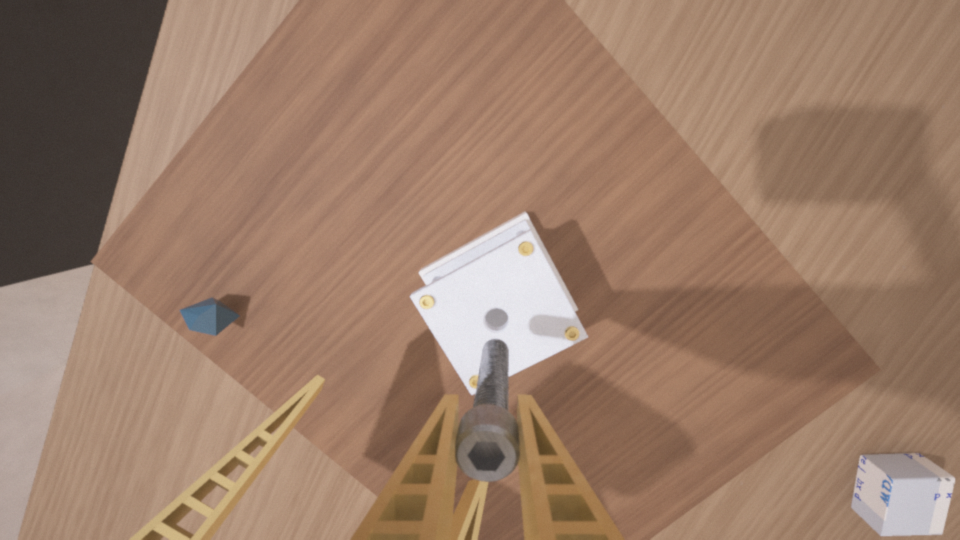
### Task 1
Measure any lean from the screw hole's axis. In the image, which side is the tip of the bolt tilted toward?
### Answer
Right

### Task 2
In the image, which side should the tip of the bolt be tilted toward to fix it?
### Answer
Left

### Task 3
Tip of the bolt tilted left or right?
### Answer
Right
